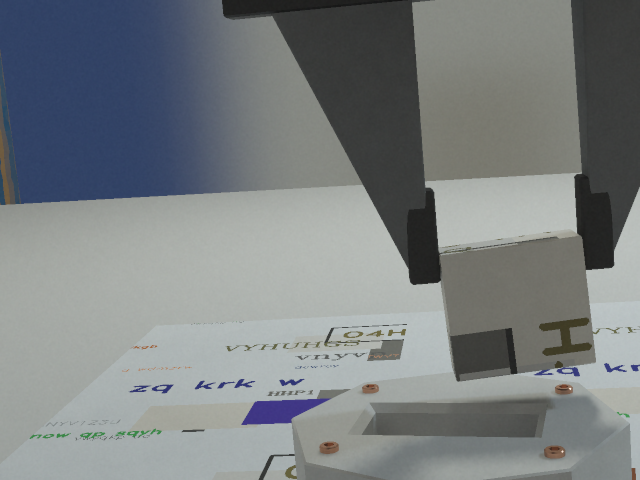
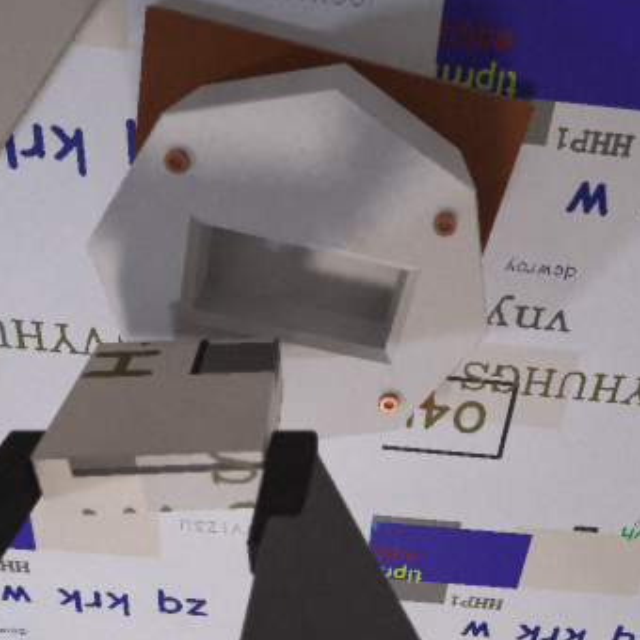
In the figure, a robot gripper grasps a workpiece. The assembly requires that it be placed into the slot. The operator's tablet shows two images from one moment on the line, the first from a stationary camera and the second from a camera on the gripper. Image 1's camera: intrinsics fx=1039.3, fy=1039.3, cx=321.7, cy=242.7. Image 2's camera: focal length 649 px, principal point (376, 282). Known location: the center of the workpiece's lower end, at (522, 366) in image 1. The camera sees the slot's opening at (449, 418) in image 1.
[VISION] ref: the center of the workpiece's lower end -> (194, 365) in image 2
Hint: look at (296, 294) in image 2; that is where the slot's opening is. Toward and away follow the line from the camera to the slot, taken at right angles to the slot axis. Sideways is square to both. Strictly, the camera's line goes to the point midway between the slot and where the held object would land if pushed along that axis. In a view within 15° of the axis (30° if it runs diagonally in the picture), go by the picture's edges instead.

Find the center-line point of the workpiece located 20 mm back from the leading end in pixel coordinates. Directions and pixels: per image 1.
(512, 286)

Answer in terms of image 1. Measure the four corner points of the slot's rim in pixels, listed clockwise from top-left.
(375, 405), (538, 406), (533, 434), (357, 431)

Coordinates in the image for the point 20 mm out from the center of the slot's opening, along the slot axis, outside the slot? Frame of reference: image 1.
(443, 336)

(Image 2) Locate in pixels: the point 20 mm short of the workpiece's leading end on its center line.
(170, 435)

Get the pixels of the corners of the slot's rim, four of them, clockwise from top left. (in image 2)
(199, 227), (409, 275), (385, 355), (188, 313)

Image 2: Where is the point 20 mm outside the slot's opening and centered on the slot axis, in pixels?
(282, 349)

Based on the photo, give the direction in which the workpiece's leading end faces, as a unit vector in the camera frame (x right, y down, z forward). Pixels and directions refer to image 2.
[-0.06, -0.46, 0.89]

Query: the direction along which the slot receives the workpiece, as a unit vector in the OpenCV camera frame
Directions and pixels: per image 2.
[0.01, -0.44, 0.90]

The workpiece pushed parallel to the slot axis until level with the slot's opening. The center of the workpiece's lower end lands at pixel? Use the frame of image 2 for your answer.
(204, 343)

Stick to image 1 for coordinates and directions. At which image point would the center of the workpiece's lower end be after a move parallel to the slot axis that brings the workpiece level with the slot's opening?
(524, 397)

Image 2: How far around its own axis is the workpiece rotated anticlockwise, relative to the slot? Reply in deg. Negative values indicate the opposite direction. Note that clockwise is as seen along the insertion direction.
14

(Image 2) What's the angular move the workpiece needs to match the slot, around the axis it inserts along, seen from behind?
14 degrees clockwise

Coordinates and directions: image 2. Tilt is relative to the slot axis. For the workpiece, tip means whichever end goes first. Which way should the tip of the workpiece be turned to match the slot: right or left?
Right

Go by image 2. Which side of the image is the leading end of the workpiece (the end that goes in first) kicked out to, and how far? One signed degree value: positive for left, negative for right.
4°

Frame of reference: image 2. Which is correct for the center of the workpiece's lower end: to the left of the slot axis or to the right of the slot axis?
Left

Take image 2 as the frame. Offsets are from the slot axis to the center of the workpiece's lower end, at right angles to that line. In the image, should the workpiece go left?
No

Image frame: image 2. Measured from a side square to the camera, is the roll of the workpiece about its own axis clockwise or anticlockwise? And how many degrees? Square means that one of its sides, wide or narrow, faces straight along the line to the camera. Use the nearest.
22° anticlockwise

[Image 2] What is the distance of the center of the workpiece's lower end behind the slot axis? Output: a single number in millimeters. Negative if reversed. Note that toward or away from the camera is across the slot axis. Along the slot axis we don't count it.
18

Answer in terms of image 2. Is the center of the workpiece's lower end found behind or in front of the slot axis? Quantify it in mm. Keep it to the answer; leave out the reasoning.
18 mm behind

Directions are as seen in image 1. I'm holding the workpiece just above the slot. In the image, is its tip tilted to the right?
Yes

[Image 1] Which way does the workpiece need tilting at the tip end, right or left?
Left
